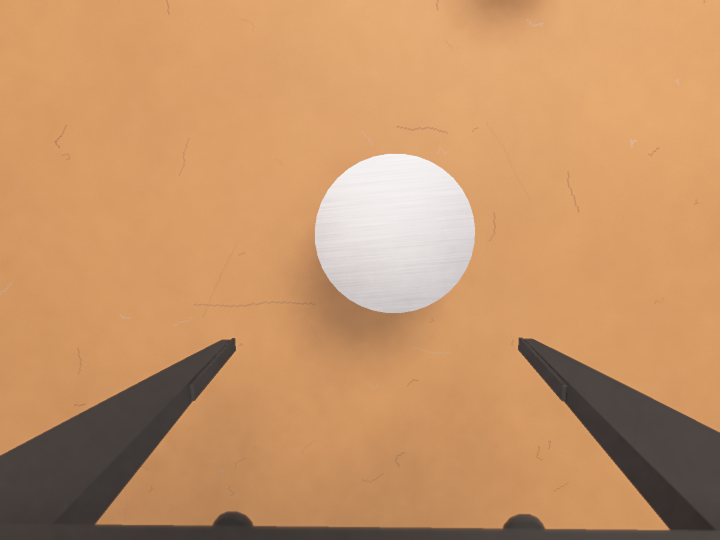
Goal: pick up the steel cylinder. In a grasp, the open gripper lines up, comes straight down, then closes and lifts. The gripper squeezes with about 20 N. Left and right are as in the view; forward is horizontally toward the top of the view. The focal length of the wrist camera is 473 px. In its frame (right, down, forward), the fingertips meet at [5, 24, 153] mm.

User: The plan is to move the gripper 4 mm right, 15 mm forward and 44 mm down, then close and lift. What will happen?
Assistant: It slips out of the fingers as they lift.

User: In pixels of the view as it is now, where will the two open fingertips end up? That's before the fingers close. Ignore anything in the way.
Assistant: [273, 273] and [497, 271]
